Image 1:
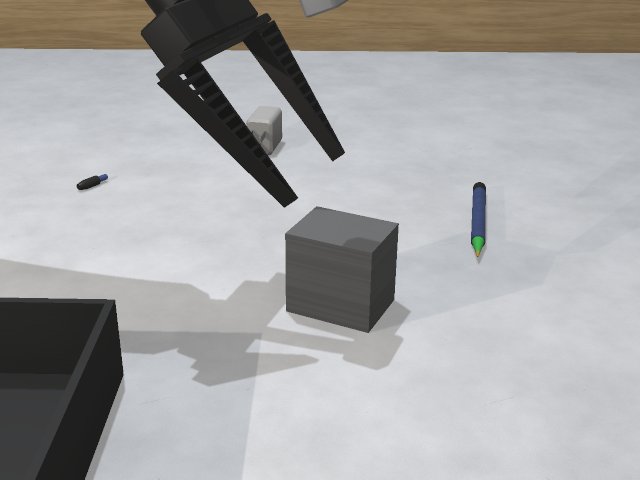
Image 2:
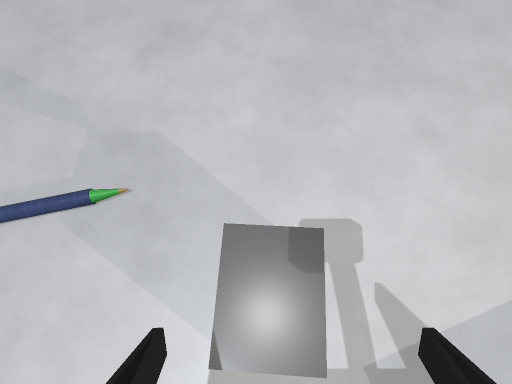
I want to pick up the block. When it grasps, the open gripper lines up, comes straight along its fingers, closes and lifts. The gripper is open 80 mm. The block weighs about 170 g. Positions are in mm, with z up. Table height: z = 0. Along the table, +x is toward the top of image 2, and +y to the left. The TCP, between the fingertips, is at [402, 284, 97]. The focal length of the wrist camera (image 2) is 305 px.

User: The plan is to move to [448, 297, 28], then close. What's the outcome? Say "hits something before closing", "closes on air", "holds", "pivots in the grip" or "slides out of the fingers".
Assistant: holds

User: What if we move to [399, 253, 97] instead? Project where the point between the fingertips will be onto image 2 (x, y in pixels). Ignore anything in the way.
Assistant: [393, 351]

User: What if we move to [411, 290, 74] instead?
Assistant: [270, 311]

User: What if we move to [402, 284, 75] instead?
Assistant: [287, 337]

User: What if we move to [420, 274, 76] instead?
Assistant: [310, 285]
